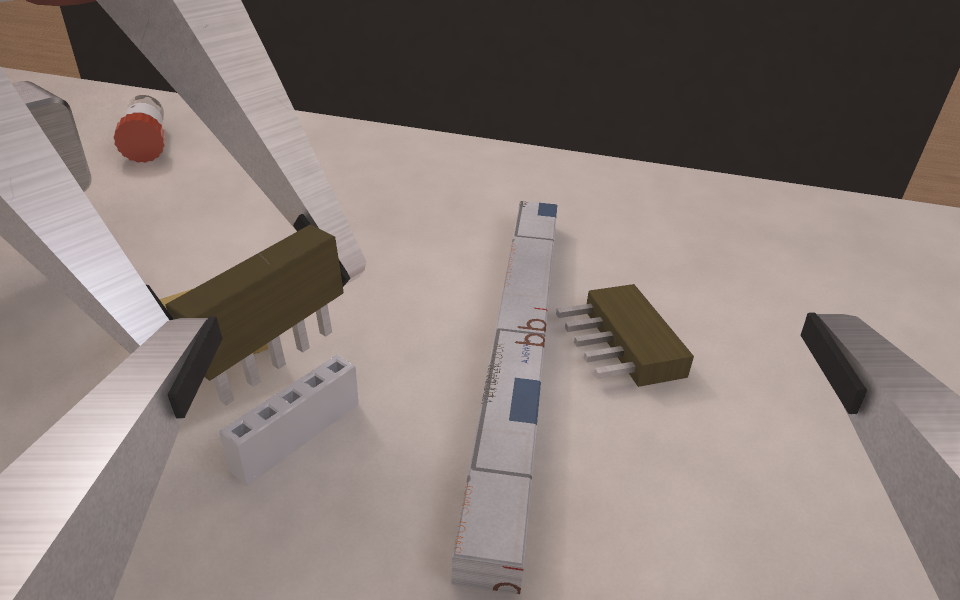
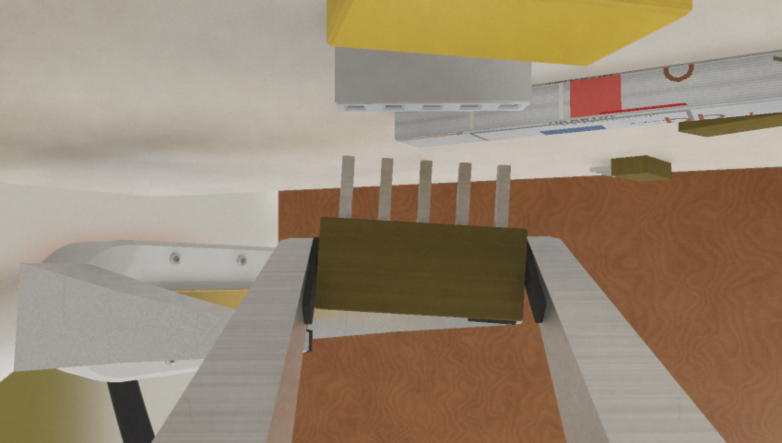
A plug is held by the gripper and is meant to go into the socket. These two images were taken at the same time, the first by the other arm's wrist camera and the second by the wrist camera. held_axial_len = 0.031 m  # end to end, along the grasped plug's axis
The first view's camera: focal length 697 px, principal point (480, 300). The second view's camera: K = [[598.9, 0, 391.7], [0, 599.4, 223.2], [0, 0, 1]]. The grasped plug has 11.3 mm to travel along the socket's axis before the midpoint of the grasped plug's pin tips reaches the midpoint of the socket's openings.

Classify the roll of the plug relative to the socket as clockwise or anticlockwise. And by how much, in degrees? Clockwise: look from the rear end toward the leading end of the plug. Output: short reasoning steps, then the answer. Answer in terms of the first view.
Across its leading end, its midline runs from (223, 403) to (329, 330)
Matched to the socket, that would run from (223, 403) to (329, 330)
So it's rolled about 0°
So: 0°

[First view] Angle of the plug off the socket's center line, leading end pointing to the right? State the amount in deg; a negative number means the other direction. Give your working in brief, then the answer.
Leading end at (279, 364)
30 mm back along its center line: (256, 271)
If it were straight, that would be at (263, 267)
The difference has a component of 7.3 px to the left
At about 4.49 px/mm, that's 7.3 / 4.49 = 1.6 mm
Its rear end leans asin(1.6 / 30) = 3° that way, so its leading end points to the right
So: 3

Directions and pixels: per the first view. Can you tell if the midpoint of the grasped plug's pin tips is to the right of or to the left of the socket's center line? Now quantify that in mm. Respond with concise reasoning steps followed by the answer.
Leading end at (279, 364), socket at (291, 395)
Gap along the axis ≈ 11.3 mm
Pushed straight in, it lands at (284, 396)
Its miss has a component of 6.5 px to the left
Scale that way ≈ 3.88 px/mm
Offset = 6.5 / 3.88 = 1.7 mm
So: 1.7 mm left

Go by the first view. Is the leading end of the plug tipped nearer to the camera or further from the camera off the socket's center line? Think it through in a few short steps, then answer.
If it were straight, the plug would be seen about 50° from end-on
It's seen about 48° from end-on
Its rear end leans 50 - 48 = 2° nearer to the camera, so its leading end points further from the camera
So: Further
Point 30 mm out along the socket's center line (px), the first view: (276, 305)
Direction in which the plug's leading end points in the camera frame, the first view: [0.00, 0.78, 0.63]
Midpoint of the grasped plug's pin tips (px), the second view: (426, 161)
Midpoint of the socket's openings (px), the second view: (432, 107)
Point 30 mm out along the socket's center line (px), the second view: (433, 251)
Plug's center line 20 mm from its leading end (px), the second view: (420, 258)
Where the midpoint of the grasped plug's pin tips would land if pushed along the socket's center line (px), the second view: (425, 106)

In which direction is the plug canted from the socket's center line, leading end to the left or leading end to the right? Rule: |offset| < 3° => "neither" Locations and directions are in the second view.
Right

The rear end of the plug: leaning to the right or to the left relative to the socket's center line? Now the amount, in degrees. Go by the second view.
4° left

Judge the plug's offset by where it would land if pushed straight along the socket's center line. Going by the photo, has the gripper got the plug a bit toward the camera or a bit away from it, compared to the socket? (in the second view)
A bit toward the camera, 1.1 mm.
